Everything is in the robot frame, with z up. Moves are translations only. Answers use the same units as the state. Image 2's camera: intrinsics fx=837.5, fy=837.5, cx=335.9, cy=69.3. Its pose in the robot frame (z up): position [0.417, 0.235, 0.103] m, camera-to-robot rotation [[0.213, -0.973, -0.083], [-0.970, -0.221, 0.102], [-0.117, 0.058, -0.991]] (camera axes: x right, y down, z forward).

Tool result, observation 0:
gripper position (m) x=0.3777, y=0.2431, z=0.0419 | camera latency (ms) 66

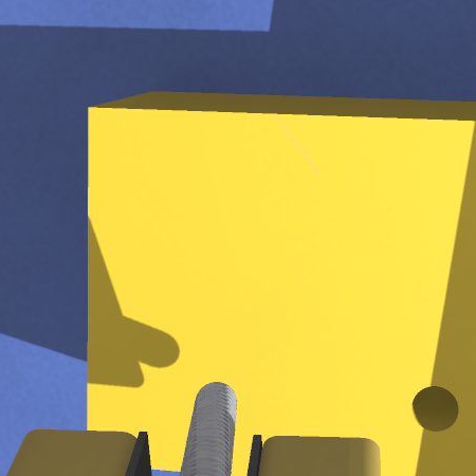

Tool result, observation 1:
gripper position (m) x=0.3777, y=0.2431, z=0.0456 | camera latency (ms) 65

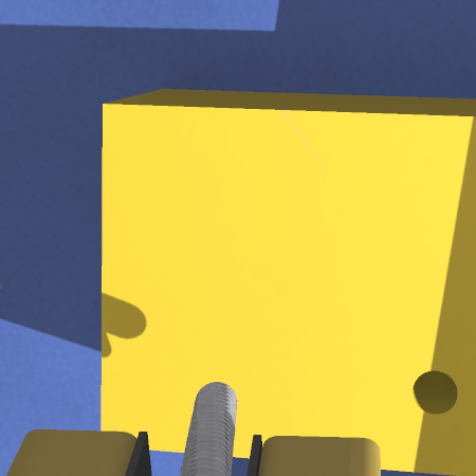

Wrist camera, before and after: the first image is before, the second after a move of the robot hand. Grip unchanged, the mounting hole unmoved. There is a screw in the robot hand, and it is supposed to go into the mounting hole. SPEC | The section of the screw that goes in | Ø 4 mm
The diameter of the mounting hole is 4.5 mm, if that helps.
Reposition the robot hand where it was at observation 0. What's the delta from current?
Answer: x=0.0000, y=0.0000, z=-0.0037
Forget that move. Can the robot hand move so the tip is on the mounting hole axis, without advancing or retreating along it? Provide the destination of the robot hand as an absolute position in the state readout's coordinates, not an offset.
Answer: x=0.3797, y=0.2228, z=0.0456
